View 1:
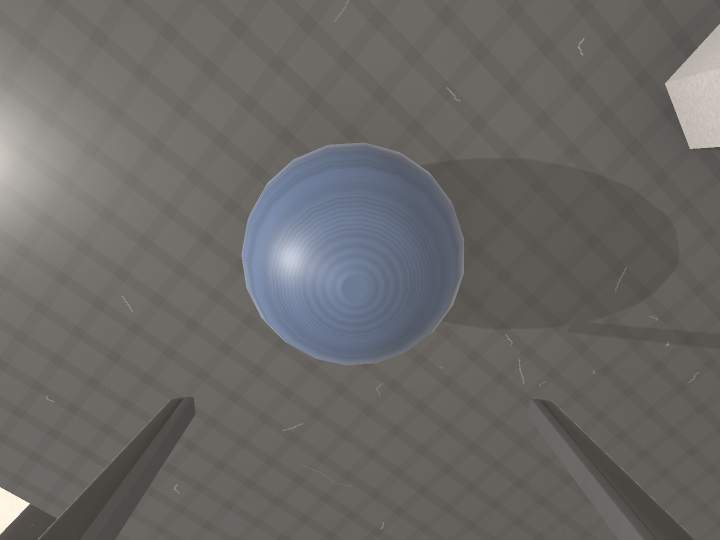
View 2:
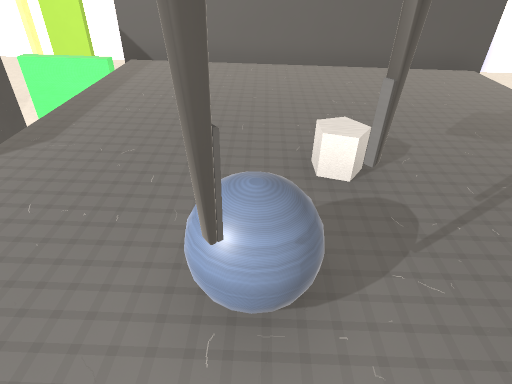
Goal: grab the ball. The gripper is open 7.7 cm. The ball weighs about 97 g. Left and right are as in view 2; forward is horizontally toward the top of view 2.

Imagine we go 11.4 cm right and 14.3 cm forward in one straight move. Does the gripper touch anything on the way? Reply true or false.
false
